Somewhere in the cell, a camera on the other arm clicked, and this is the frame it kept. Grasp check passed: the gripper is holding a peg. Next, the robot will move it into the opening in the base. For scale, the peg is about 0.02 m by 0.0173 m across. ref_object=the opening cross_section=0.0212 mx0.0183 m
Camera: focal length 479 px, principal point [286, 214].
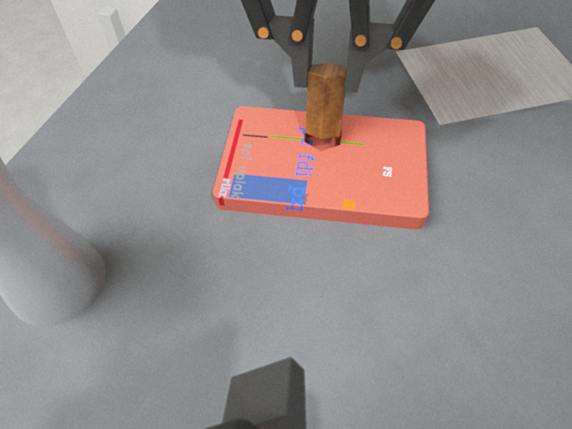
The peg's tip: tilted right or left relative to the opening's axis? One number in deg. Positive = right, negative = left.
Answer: -0.5

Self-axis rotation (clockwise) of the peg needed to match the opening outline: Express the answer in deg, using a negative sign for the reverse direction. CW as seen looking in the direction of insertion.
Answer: -2.8

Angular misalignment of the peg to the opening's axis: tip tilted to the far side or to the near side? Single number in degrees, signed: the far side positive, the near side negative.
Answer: -18.9

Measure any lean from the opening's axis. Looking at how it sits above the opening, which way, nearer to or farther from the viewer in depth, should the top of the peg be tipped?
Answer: Toward the viewer
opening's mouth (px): [323, 135]
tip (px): [323, 130]
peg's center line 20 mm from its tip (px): [326, 93]
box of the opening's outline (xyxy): [304, 121, 341, 149]
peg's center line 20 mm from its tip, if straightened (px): [325, 100]
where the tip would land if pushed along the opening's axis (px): [323, 135]
